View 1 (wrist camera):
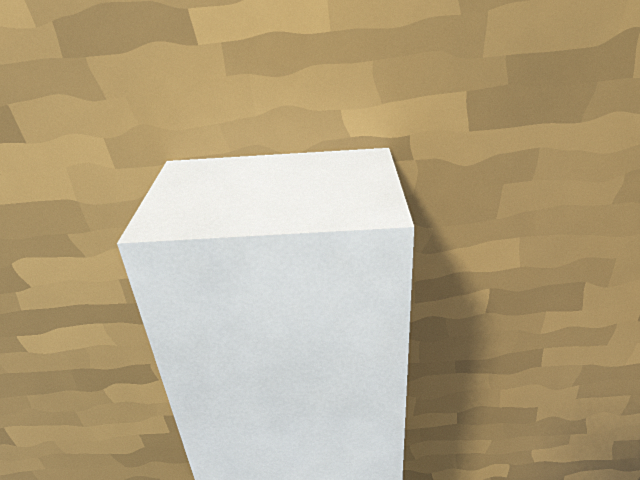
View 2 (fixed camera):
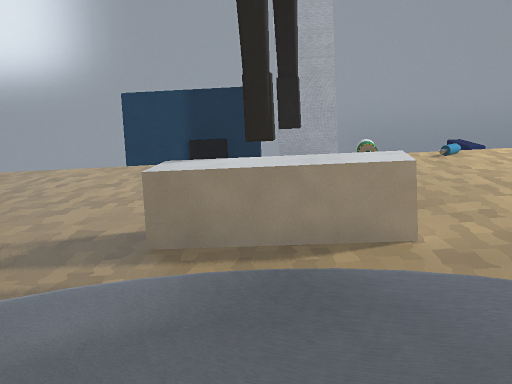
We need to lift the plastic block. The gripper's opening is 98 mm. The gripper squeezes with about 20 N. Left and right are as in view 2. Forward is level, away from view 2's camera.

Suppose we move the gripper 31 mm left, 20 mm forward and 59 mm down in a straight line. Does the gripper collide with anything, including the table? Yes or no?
Yes
